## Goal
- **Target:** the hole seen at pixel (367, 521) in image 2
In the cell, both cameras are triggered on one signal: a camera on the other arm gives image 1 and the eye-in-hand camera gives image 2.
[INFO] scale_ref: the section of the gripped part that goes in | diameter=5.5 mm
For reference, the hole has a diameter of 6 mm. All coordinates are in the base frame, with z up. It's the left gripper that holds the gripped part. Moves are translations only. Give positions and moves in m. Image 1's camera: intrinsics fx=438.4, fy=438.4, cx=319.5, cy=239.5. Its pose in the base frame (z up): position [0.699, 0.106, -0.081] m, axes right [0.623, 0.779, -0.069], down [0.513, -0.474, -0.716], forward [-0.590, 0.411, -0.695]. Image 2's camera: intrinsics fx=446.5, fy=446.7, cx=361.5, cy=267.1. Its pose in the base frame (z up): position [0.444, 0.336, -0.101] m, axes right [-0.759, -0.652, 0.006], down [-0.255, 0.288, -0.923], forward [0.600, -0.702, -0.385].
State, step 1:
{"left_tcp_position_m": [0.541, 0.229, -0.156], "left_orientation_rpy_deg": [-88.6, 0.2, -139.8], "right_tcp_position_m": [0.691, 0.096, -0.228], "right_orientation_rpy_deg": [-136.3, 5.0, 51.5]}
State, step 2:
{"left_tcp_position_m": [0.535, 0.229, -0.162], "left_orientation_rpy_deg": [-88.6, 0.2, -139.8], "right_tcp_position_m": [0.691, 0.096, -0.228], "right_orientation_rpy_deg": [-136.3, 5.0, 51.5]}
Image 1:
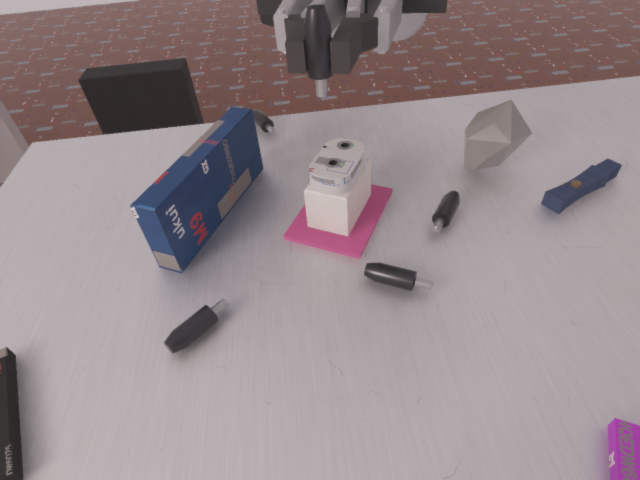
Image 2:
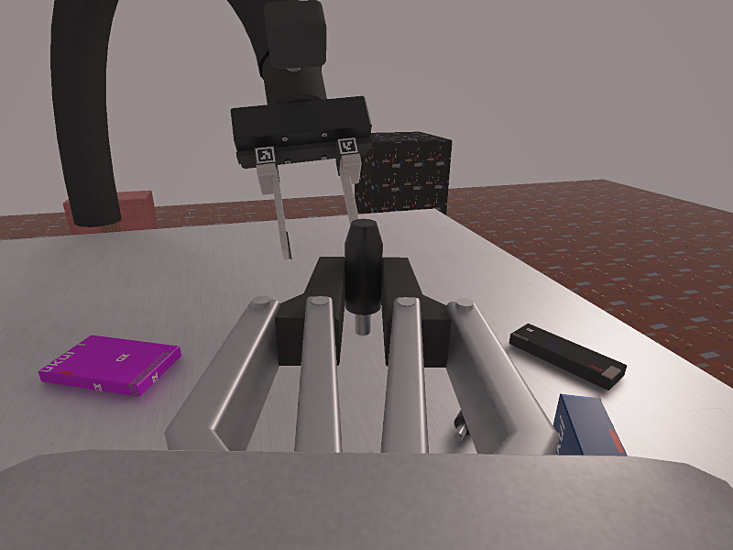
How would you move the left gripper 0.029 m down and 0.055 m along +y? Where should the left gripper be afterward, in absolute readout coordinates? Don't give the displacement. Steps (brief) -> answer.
Now at [0.535, 0.229, -0.162]
Move by [0.000, 0.055, -0.029]
x: 0.535 + 0.000 = 0.535
y: 0.229 + 0.055 = 0.284
z: -0.162 - 0.029 = -0.191
Answer: [0.535, 0.284, -0.191]

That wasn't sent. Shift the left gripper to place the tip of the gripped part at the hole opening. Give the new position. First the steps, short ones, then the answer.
Now at [0.535, 0.229, -0.162]
Move by [-0.020, 0.020, -0.059]
x: 0.535 - 0.020 = 0.515
y: 0.229 + 0.020 = 0.249
z: -0.162 - 0.059 = -0.221
Answer: [0.515, 0.249, -0.221]
